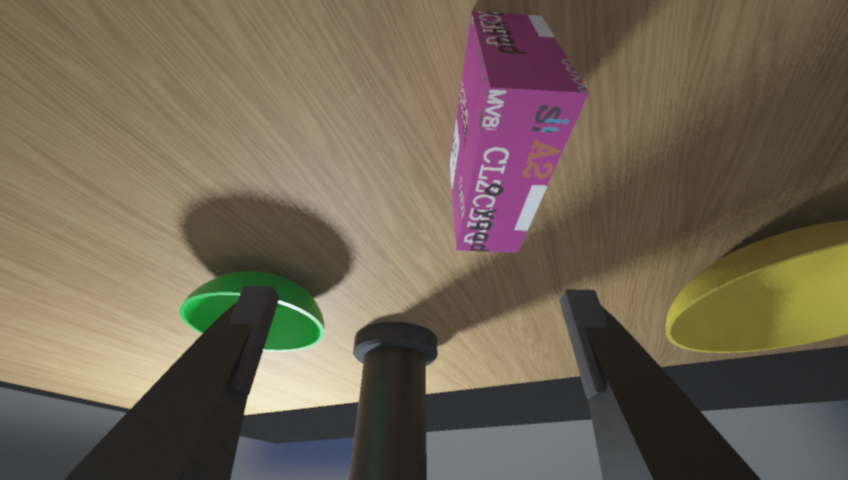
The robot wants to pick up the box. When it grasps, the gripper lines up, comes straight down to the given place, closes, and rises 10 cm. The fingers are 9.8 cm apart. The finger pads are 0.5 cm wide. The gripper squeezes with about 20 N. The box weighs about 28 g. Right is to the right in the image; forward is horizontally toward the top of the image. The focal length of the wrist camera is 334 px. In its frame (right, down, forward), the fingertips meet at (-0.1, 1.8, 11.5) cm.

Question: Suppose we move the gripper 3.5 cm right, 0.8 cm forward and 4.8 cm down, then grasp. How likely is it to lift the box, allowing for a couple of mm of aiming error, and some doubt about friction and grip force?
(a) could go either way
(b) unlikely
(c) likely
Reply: c

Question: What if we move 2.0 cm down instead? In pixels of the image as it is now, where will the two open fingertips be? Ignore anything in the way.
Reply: (292, 245) and (548, 248)

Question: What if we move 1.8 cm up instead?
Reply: (261, 341) and (576, 344)
